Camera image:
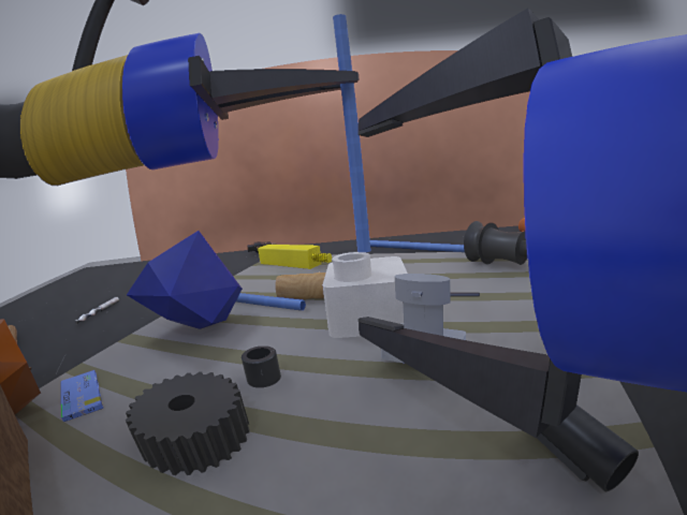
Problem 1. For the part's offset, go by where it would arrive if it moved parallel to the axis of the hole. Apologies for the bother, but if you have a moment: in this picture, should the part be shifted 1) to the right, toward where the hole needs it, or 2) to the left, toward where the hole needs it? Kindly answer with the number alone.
2
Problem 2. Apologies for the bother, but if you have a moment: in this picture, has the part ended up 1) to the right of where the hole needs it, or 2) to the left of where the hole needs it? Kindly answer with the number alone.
1
